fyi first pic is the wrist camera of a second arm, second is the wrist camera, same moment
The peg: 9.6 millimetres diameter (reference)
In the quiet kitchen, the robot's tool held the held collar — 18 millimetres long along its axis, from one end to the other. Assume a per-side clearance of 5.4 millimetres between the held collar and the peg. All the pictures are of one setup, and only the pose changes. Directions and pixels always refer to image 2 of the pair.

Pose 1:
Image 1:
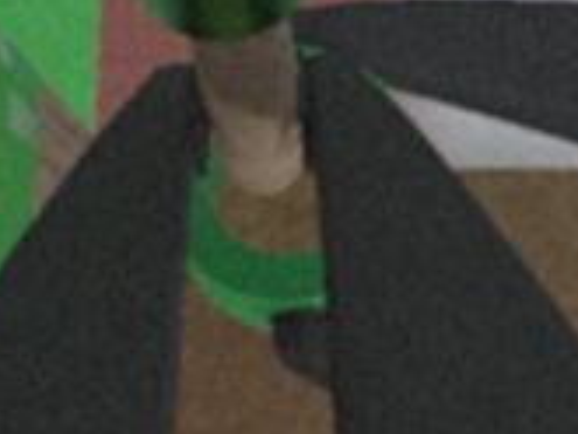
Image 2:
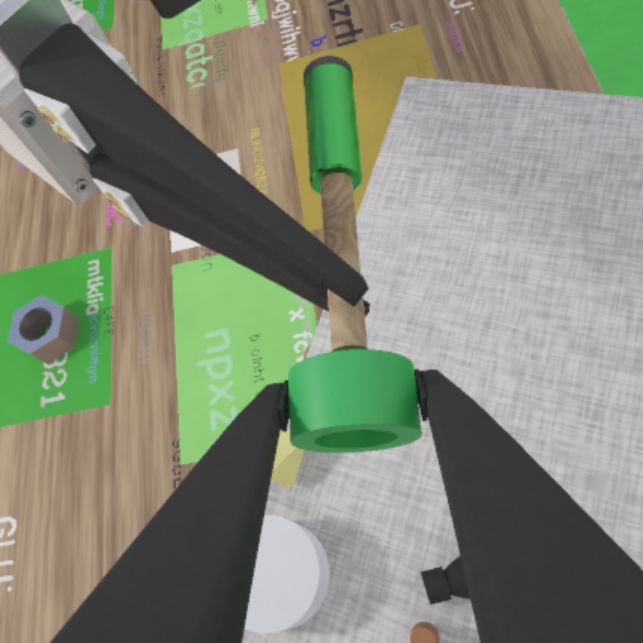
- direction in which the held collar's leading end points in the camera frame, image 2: [-0.04, -0.92, 0.39]

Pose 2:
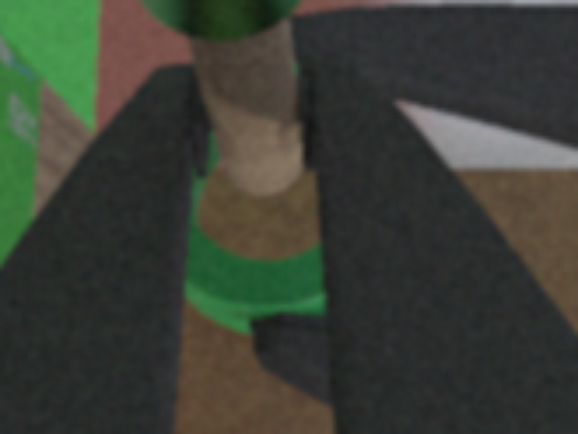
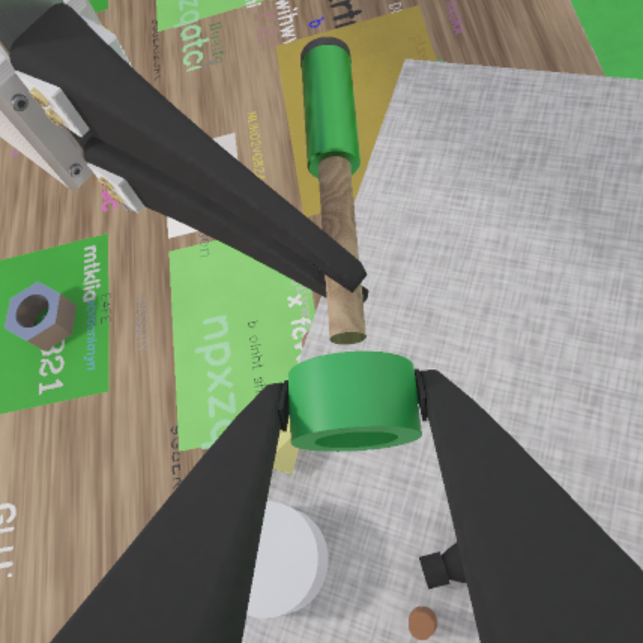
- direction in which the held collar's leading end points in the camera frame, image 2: [-0.05, -0.93, 0.36]
